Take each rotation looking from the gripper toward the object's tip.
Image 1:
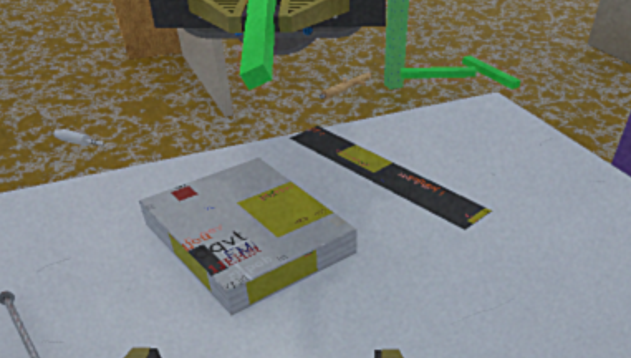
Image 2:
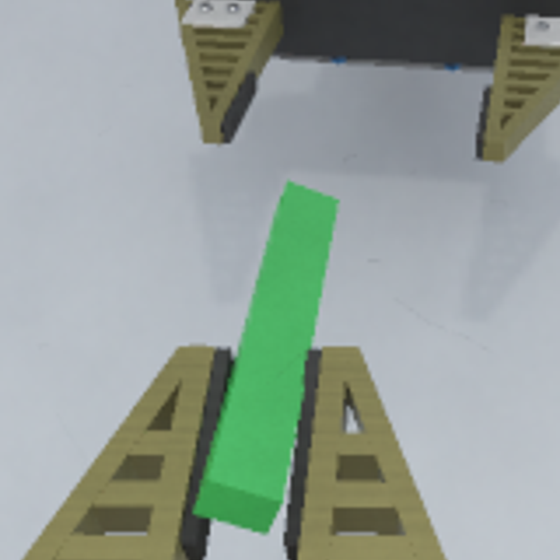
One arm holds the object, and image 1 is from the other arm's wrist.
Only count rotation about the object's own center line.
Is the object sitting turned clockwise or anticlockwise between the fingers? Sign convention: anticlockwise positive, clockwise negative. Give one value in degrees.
-23

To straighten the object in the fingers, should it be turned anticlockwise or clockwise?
Anticlockwise

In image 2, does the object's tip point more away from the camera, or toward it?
Away
